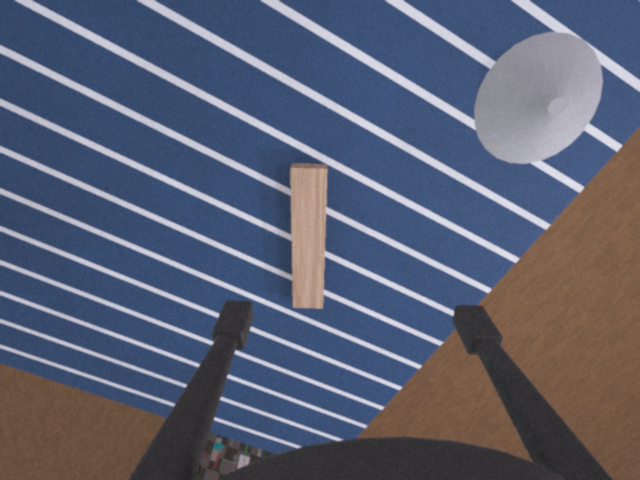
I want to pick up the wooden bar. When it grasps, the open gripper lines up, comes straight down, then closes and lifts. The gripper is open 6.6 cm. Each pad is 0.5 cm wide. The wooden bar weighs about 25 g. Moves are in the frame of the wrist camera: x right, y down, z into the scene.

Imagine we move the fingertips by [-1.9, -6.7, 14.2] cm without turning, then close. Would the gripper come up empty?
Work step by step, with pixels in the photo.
Open fingertips: [264, 180] and [354, 181]
Their height above the table: 0.9 cm
Way in: clear.
The fingers overlap it by 0.4 cm from their tips.
Width at the pads: 2.6 cm
Once gripped, the pads press on it head-on.
Weight: about 25 g
Center of mass: [308, 241], 5.1 cm horizontally from the middle of where it's gripped
The pads can hold that.
Answer: No.

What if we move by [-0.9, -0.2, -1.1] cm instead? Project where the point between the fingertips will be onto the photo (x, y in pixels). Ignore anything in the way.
[327, 311]

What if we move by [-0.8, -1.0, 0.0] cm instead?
[328, 279]
